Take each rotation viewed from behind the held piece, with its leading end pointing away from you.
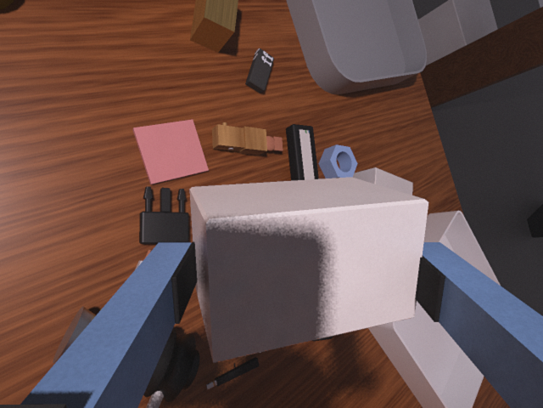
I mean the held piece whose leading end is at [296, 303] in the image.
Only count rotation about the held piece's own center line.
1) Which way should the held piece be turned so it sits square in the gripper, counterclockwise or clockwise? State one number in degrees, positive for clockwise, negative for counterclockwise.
18
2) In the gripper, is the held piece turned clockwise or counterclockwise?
Counterclockwise
